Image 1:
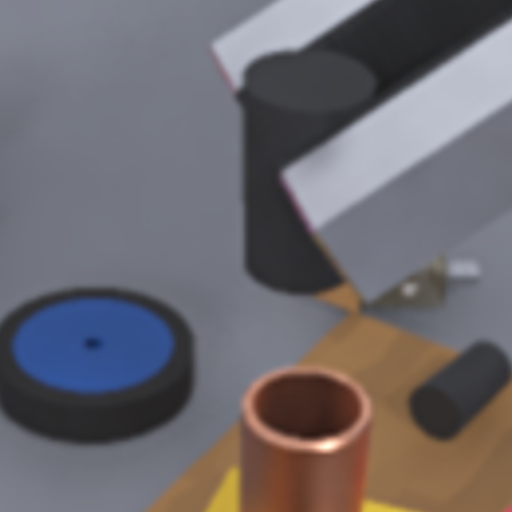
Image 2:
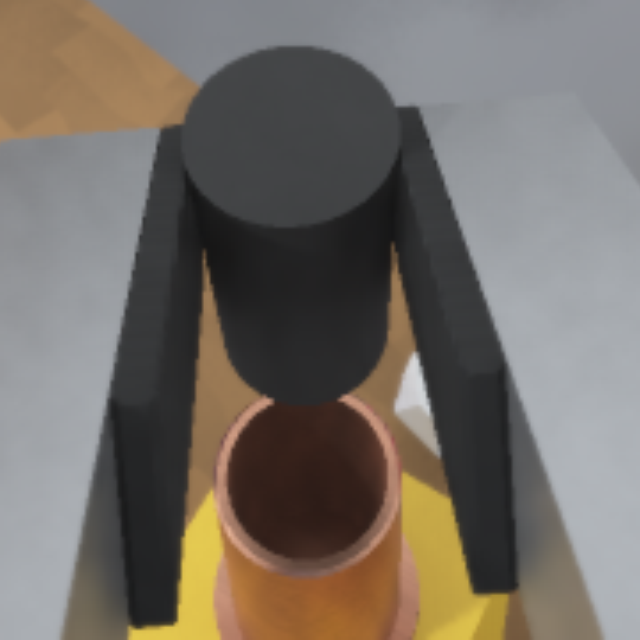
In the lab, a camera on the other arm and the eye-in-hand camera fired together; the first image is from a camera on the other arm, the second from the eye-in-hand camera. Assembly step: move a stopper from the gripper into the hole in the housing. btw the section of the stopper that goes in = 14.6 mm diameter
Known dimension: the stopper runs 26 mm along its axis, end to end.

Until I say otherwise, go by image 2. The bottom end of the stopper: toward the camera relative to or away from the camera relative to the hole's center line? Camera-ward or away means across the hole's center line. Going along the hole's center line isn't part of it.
Away
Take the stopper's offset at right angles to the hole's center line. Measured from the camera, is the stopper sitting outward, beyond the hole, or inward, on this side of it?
Outward
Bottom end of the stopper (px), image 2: [305, 324]
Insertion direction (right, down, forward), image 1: [-0.10, 0.80, 0.59]
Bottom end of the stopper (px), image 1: [299, 264]
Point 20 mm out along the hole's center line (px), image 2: [298, 362]
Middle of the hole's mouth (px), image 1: [307, 405]
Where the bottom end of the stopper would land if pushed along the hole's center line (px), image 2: [314, 449]
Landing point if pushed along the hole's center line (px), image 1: [290, 403]
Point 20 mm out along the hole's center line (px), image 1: [316, 280]
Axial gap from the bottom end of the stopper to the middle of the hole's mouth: 22 mm
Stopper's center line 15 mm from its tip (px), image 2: [297, 218]
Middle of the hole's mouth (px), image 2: [307, 473]
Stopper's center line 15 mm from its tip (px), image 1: [304, 159]
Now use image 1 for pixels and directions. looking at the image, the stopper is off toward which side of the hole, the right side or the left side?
the left side
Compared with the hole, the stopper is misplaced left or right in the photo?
Left
